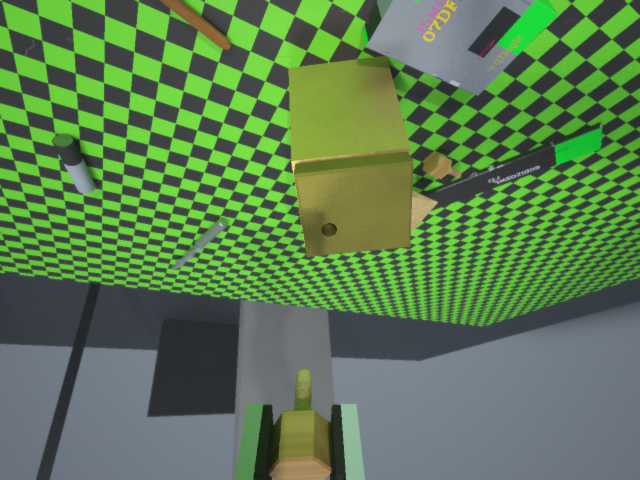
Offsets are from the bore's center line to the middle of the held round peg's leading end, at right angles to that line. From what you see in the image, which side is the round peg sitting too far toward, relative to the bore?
The left
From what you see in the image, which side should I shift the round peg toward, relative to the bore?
The right
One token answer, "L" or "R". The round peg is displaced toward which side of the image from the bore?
L
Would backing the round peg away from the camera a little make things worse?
Yes
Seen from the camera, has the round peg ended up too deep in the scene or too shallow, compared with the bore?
Too deep
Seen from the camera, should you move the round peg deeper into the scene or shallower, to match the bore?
Shallower
